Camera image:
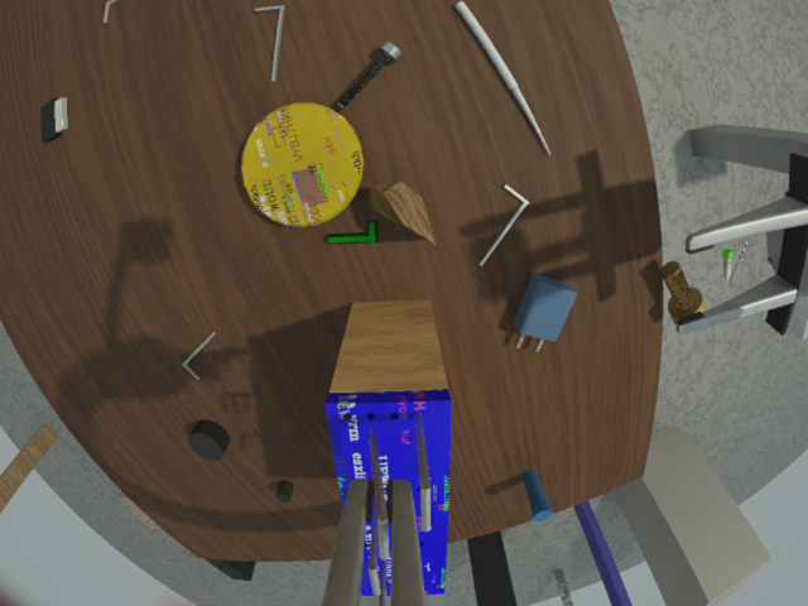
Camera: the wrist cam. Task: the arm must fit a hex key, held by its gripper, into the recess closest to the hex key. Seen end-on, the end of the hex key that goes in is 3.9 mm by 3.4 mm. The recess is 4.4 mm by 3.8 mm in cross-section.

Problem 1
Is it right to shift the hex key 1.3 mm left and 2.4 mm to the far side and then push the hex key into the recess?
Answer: Not yet. That move goes the wrong way. Tilt the hex key's rear end 7° left, pivoting on its tip. Roll it 3° counterclockwise, as seen from its rear end. Move the hex key 1.3 mm left and 2.4 mm to the near side. Then slide it straight in.
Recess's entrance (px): (370, 416)
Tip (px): (372, 429)
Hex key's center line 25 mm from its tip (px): (375, 461)
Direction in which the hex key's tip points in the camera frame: [-0.15, -0.20, 0.97]
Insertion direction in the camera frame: [-0.02, -0.19, 0.98]
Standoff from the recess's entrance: 7.0 mm
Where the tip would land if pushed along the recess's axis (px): (373, 421)
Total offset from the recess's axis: 2.7 mm
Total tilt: 7°
